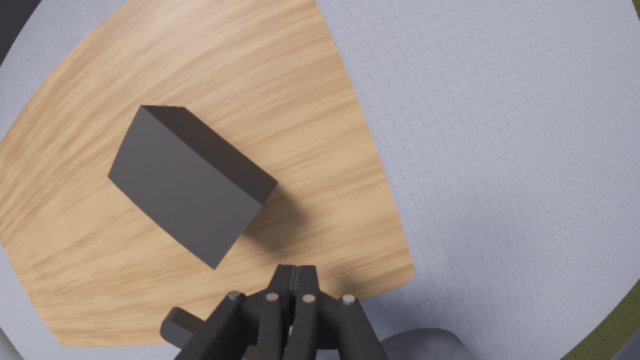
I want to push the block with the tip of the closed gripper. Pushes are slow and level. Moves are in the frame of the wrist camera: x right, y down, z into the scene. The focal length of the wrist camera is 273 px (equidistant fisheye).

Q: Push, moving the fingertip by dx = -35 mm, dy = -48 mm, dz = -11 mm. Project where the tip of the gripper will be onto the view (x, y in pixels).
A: (218, 186)

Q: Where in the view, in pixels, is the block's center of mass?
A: (194, 179)

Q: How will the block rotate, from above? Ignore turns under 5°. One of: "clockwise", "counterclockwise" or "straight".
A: counterclockwise

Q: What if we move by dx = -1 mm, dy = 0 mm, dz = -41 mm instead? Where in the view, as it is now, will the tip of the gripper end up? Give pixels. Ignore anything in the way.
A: (285, 324)

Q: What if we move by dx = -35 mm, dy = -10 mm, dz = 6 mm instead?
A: (231, 259)

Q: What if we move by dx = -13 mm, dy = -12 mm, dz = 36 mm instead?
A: (280, 243)
